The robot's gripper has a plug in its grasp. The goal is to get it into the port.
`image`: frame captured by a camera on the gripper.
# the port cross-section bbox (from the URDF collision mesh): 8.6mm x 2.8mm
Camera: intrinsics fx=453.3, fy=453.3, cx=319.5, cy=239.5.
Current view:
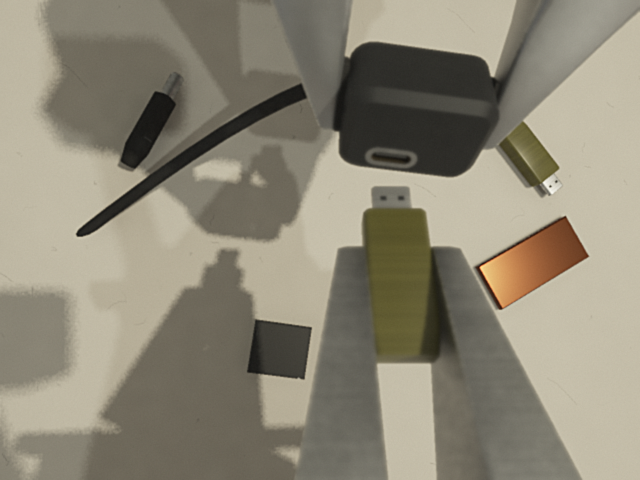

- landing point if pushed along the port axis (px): [389, 172]
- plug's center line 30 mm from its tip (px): [402, 324]
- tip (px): [390, 188]

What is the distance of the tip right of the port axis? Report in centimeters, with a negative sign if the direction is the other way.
-0.04

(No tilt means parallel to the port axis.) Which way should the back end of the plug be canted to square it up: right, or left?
It should be canted left.

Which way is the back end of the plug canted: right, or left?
It's canted right.

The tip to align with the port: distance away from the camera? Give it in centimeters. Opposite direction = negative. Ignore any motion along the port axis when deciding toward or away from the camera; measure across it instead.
-0.44

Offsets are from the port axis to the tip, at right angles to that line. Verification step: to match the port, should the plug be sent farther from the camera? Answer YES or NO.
NO
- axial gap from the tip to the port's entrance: 0.47 cm
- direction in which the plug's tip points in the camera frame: [0.00, -0.88, 0.48]

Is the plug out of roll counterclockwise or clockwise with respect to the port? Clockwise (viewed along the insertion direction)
counterclockwise

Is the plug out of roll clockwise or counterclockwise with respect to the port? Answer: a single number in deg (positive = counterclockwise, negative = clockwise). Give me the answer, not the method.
6

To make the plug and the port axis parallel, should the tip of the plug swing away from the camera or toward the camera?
away

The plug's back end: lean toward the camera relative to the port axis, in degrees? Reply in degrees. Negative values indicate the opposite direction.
-5

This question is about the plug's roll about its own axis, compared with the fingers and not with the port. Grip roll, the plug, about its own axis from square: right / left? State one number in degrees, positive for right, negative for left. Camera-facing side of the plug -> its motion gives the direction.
0
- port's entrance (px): [391, 158]

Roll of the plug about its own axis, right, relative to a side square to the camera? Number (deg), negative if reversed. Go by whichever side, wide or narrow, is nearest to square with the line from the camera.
11
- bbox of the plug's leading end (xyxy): [370, 185, 409, 191]
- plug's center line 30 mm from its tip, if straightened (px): [394, 319]
